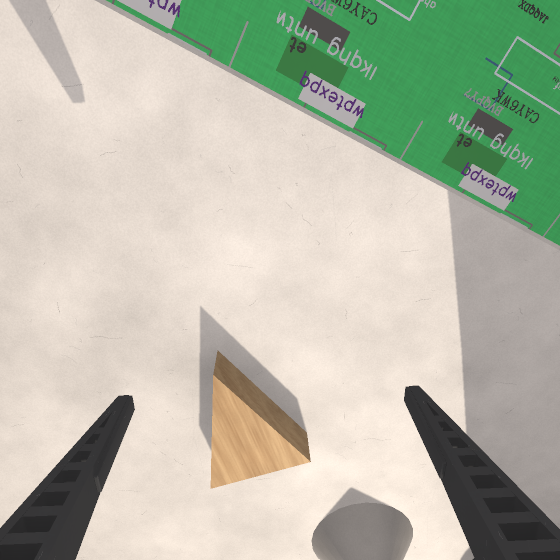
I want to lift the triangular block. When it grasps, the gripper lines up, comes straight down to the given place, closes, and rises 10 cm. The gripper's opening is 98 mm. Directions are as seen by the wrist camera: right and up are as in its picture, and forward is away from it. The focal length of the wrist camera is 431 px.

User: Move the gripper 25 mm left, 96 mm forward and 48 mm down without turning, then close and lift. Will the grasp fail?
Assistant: No
